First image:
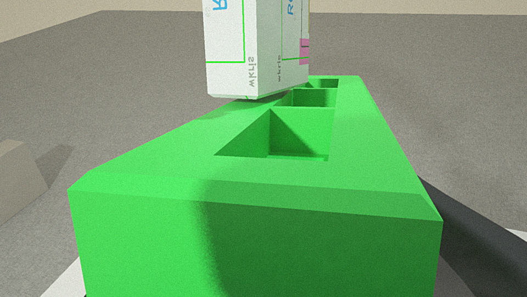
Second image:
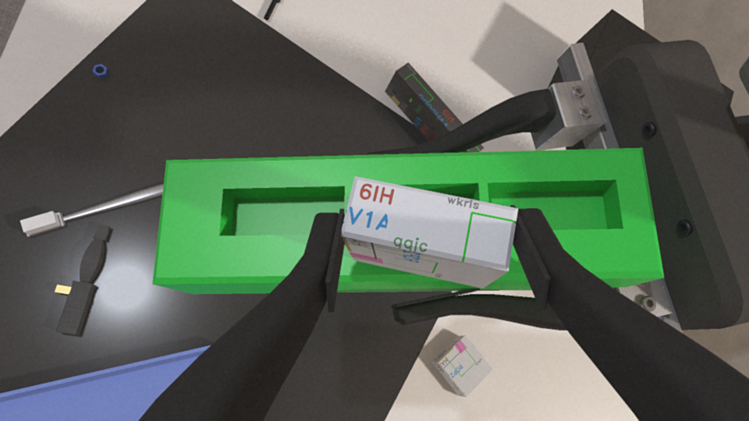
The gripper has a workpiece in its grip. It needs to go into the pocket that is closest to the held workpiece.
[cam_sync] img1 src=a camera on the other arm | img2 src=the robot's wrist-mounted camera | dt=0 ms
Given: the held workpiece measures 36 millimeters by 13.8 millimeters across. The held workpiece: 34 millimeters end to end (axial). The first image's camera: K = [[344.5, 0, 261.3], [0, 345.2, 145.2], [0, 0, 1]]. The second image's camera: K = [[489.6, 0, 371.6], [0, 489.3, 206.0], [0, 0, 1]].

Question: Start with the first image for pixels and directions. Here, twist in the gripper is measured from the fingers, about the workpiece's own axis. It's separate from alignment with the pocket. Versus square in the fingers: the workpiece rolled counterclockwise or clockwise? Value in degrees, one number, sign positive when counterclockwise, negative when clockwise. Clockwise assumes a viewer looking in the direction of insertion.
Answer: -13
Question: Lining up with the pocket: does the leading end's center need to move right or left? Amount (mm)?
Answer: right, 12.8 mm
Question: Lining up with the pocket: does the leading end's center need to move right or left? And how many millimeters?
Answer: right, 12.8 mm
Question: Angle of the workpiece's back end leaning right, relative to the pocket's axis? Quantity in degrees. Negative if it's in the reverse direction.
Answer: 0
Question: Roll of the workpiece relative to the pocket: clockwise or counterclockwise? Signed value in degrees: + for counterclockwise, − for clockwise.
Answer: -13
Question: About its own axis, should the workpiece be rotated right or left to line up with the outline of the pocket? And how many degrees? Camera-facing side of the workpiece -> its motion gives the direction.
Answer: right, 13 degrees
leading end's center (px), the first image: [264, 90]
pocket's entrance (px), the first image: [310, 96]
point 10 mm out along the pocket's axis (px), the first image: [310, 59]
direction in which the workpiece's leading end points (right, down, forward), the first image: [0.02, 0.96, 0.27]
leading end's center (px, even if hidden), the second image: [422, 250]
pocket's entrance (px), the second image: [416, 208]
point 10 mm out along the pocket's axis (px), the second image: [417, 198]
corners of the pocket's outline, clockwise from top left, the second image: [353, 185], [478, 182], [481, 231], [353, 233]
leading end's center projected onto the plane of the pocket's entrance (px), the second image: [421, 251]
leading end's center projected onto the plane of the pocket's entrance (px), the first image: [264, 96]
